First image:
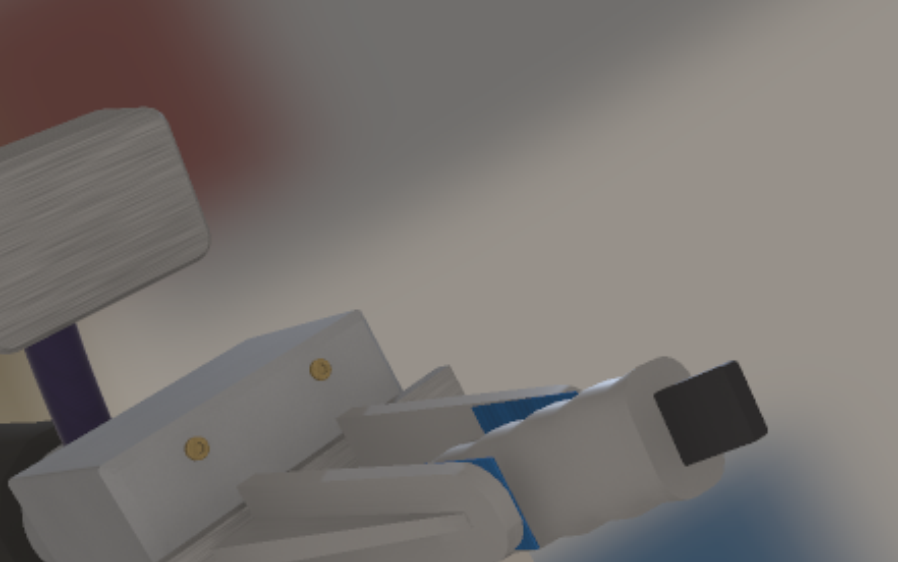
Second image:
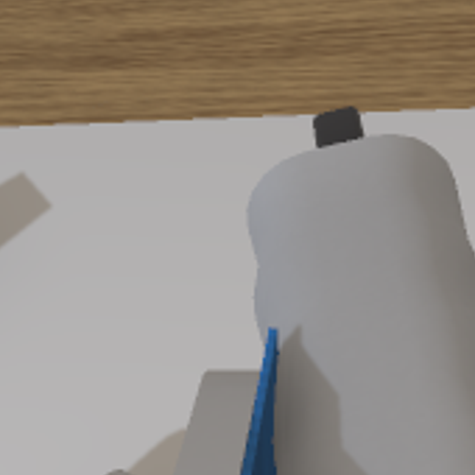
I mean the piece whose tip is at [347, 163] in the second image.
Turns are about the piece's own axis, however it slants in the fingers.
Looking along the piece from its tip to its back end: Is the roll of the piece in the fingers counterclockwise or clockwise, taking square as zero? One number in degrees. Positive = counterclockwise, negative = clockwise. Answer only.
-12

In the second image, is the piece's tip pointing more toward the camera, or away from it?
Away
